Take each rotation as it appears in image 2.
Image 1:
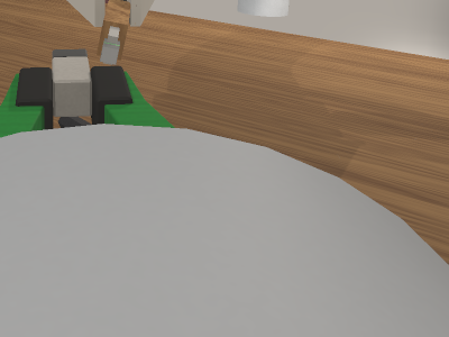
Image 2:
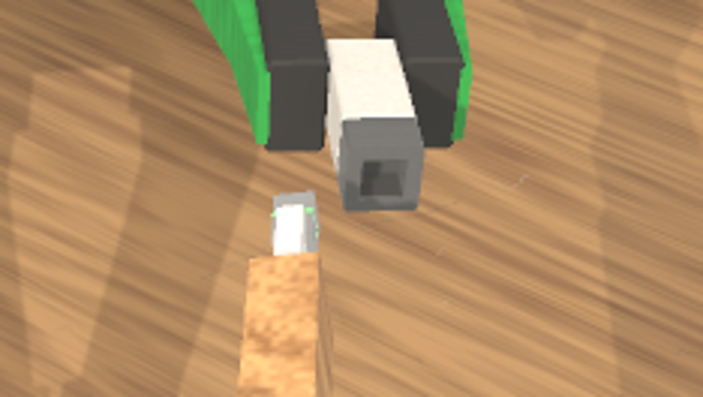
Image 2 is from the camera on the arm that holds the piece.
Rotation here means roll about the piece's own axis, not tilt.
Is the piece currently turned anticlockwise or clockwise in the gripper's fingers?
Anticlockwise

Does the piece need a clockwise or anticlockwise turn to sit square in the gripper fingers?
Clockwise
